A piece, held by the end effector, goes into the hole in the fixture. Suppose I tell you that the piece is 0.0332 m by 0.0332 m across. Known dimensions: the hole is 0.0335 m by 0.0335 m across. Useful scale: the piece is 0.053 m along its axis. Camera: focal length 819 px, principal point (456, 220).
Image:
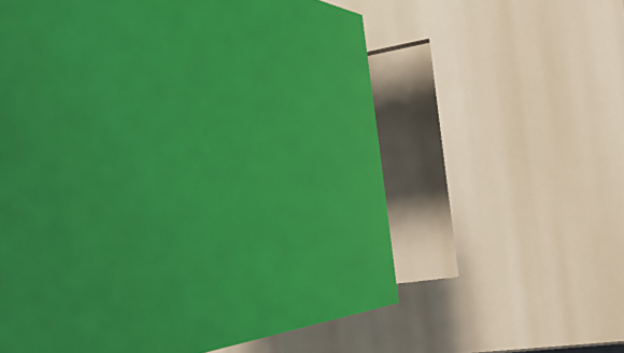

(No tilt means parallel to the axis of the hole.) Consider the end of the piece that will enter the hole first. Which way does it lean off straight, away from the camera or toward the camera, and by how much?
Toward the camera, 6°

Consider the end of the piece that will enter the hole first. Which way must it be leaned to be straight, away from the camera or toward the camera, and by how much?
Away from the camera, 6°

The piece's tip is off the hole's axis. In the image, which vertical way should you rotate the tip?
Down

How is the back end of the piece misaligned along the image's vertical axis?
Tilted down

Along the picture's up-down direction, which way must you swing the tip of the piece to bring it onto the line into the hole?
Downward

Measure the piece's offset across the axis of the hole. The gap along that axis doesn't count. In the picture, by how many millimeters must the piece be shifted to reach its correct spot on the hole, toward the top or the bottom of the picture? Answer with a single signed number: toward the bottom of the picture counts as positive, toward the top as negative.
-1.3 mm

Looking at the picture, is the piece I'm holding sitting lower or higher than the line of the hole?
lower

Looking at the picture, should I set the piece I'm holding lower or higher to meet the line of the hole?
higher
